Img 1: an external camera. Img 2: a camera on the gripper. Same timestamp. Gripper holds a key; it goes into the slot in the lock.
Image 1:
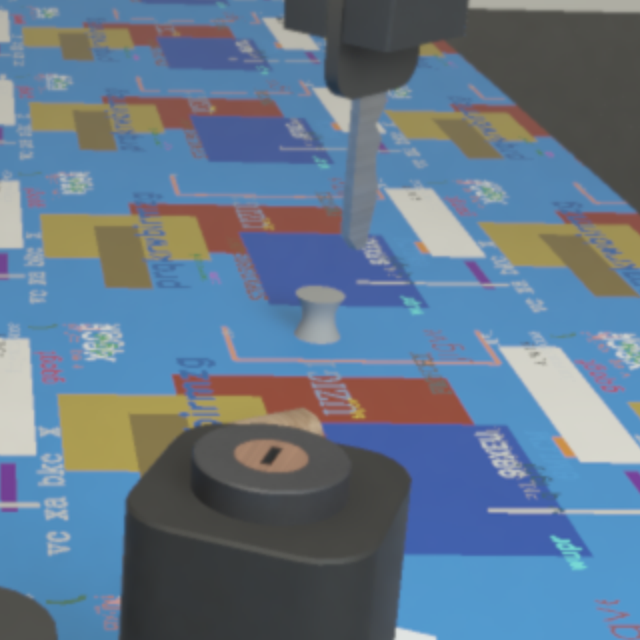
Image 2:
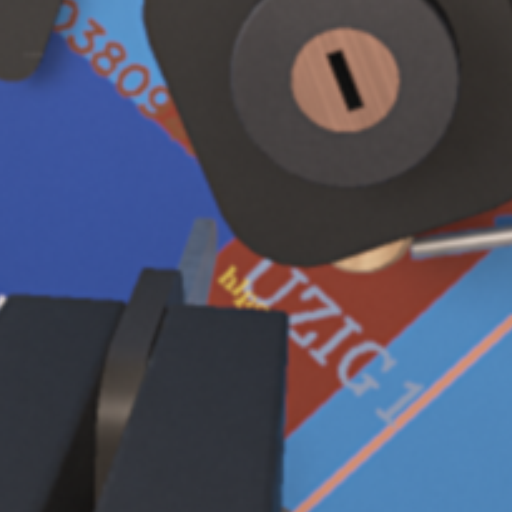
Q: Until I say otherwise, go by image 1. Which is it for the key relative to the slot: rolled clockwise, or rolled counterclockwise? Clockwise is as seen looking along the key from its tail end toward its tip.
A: clockwise

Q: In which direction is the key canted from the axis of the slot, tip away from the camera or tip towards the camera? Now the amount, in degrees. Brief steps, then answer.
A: Tip at [357, 247]
30 mm back along its center line: [370, 86]
If it were straight, that would be at [371, 86]
The difference has a component of 0.0 px towards the camera
At about 1.32 px/mm, that's 0.0 / 1.32 = 0.0 mm
Its tail end leans asin(0.0 / 30) = 0° that way
Final answer: 0 degrees

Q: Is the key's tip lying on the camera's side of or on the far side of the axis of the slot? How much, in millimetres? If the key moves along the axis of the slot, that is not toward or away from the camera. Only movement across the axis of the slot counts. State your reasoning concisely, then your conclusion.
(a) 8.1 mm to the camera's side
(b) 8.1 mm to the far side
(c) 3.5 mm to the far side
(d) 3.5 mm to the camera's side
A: Image 1: tip at [357, 247], slot at [271, 455]
Image 2: tip at [207, 243], slot at [345, 80]
Let g be the gap along the axis, d the offset away from image 1's camera, and s the offset to the right in image 1
s ≈ 12.6 mm
In image 1 it looks 38.8 mm out along the axis: 0.9 g + 0.43 d - 0.01 s = 38.8
In image 2 it looks -11.6 mm across the axis (right is positive): 0.68 d - 0.73 s = -11.6
Solving: g = 44.9 mm, d = -3.5 mm
Final answer: d

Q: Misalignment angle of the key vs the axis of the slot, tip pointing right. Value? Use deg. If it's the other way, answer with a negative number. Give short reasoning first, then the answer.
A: Tip at [357, 247]
30 mm back along its center line: [370, 86]
If it were straight, that would be at [371, 86]
The difference has a component of 0.9 px left
At about 5.74 px/mm, that's 0.9 / 5.74 = 0.2 mm
Its tail end leans asin(0.2 / 30) = 0° that way
Final answer: 0
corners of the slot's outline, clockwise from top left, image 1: [271, 446], [283, 448], [271, 466], [259, 463]
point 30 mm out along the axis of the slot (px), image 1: [282, 310]
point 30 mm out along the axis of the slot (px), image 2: [332, 159]
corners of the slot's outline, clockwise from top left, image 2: [325, 54], [342, 48], [365, 106], [348, 112]
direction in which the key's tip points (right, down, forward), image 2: [0.02, -0.27, 0.96]
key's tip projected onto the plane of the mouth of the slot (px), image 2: [252, 110]
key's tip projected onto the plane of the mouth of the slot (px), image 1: [337, 470]
